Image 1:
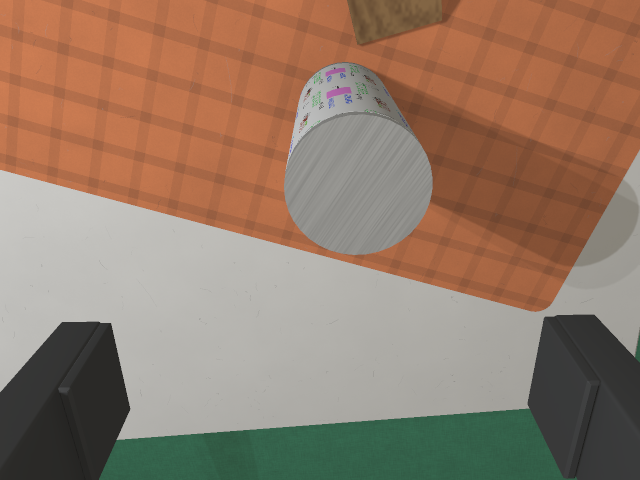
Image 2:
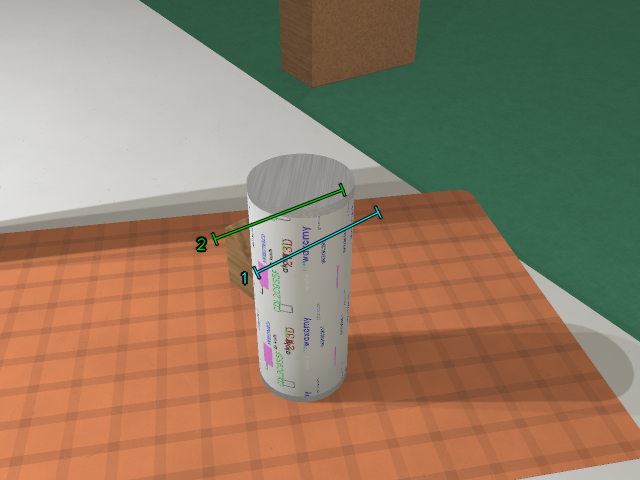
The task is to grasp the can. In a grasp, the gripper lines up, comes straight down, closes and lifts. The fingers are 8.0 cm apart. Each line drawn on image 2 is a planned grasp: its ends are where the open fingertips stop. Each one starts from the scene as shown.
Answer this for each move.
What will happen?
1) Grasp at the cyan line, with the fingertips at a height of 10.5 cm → It's held firmly, and lifts cleanly.
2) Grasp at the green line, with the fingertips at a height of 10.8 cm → It's held firmly, and lifts cleanly.
